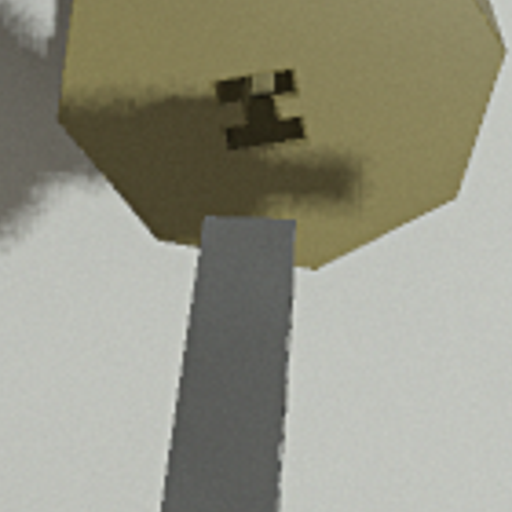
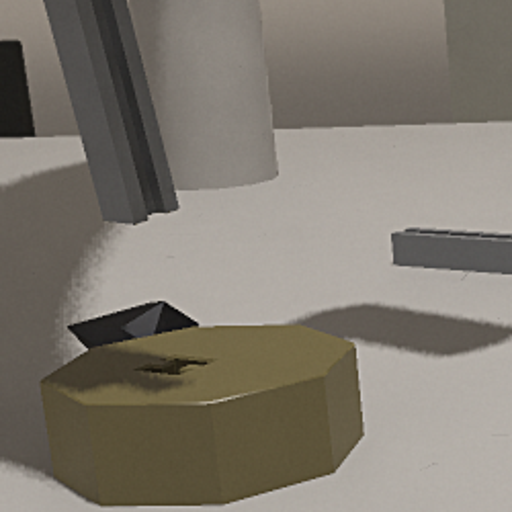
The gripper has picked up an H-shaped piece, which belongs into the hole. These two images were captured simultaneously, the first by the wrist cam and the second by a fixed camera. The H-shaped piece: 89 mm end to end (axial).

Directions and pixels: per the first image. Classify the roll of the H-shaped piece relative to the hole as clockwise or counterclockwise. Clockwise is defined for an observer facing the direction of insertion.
Clockwise

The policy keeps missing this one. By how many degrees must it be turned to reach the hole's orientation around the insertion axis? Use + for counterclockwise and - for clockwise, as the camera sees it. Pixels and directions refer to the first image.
11°

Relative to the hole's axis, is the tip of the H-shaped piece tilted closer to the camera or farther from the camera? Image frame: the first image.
Closer

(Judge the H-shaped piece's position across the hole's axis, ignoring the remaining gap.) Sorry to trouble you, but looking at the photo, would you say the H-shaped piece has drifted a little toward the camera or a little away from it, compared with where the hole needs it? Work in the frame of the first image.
away

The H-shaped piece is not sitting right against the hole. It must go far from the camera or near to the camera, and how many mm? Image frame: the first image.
Near to the camera, by 4 mm.
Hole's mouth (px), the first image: (259, 112)
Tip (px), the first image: (250, 251)
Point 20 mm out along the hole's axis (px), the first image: (253, 166)
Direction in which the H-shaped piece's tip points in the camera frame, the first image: [0.05, -0.79, 0.61]
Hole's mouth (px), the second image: (175, 364)
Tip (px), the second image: (141, 215)
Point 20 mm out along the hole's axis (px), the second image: (165, 286)
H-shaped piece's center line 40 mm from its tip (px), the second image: (98, 49)
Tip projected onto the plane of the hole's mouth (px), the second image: (162, 369)
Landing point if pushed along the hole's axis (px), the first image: (262, 135)

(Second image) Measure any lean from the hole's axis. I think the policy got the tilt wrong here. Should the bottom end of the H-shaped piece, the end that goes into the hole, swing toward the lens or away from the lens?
toward
